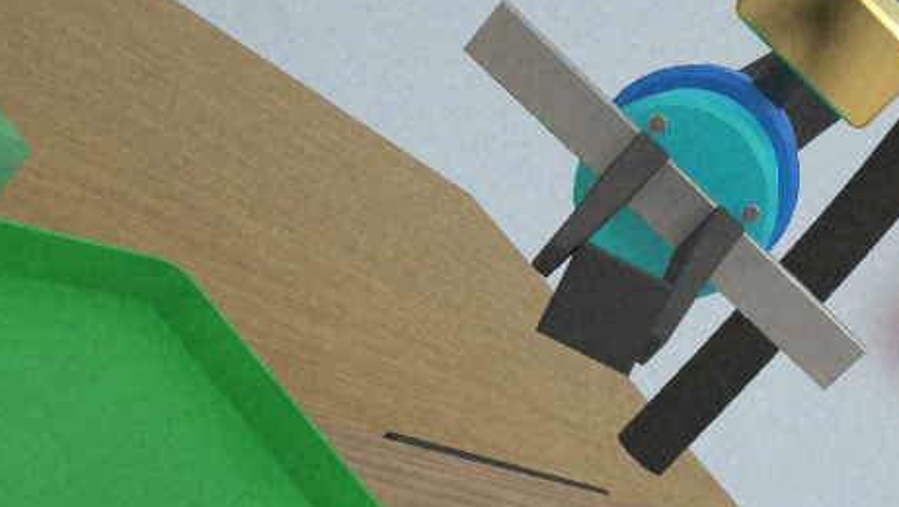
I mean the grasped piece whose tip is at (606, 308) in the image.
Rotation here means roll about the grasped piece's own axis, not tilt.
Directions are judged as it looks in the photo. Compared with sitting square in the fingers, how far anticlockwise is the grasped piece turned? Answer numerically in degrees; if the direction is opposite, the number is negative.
+15.6
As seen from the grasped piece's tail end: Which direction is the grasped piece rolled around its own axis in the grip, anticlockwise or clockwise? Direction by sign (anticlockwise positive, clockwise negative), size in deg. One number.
-15.6
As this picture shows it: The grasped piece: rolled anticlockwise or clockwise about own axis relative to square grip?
Anticlockwise
